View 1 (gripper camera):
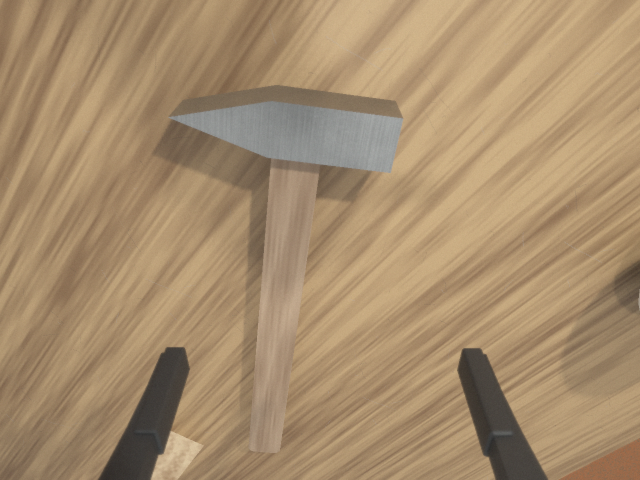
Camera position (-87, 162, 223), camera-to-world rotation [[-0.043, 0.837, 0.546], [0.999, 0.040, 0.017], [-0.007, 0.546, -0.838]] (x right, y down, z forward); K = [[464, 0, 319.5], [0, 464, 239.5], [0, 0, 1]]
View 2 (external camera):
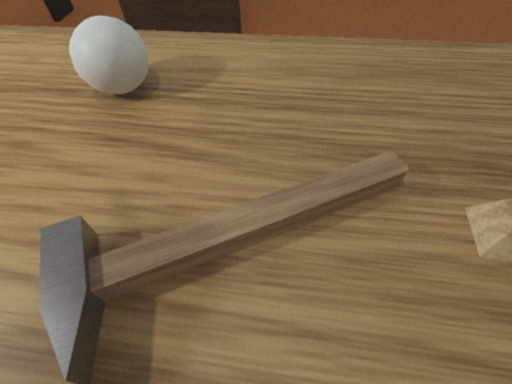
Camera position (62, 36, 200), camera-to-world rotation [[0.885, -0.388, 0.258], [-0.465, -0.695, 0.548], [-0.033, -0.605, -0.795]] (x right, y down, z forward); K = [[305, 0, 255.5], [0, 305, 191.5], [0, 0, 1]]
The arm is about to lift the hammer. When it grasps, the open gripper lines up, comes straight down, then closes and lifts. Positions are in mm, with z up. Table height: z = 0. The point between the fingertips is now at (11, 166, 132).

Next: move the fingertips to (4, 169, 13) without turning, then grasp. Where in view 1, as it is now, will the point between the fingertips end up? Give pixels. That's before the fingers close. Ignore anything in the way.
(328, 162)

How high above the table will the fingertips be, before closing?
13 mm

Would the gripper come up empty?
No
